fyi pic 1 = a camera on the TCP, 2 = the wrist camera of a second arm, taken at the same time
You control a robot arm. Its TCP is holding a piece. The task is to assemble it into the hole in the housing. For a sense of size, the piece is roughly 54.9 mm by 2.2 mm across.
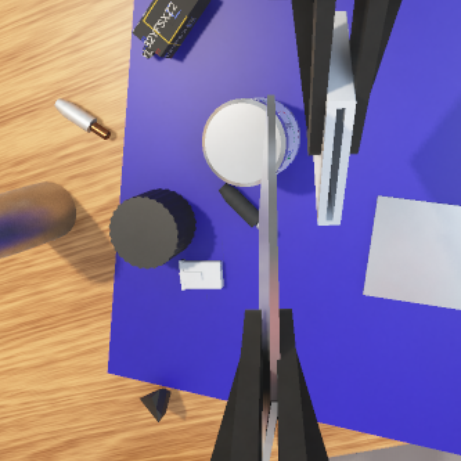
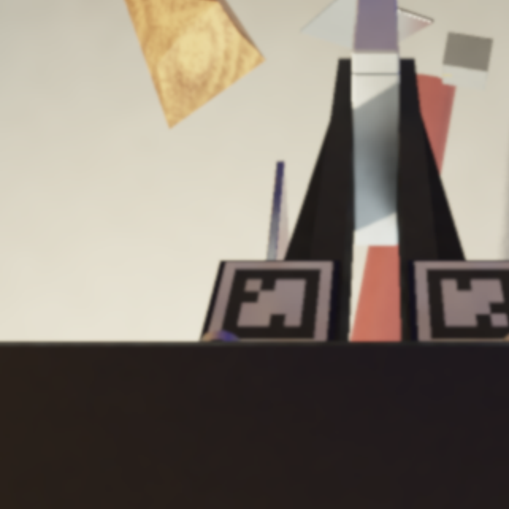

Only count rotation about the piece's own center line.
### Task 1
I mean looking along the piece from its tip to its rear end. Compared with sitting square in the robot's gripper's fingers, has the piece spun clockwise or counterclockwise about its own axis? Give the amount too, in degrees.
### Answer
4.0° counterclockwise
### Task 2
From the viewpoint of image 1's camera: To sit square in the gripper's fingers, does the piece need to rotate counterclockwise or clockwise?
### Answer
Counterclockwise
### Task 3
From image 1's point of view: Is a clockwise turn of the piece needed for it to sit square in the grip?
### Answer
No
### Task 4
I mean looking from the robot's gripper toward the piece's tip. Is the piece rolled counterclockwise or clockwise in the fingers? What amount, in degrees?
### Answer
4.0° clockwise
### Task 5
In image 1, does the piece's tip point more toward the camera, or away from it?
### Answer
Away
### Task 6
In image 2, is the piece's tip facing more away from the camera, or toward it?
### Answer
Toward
